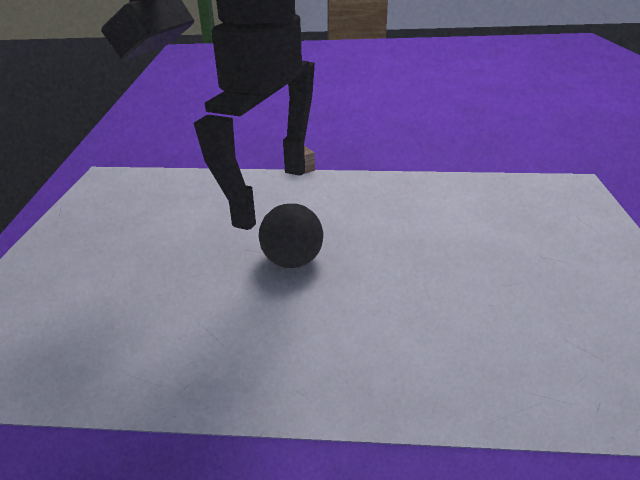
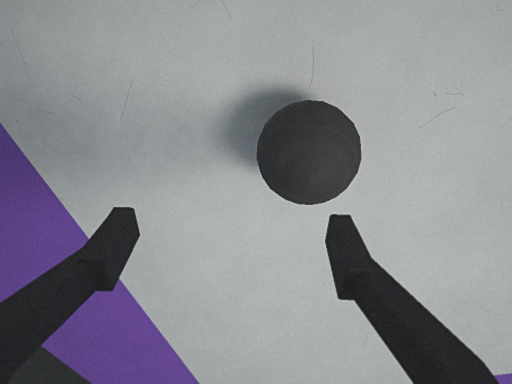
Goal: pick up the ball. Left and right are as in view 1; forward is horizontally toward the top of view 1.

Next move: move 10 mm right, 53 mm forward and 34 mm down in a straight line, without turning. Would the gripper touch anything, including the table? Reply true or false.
false
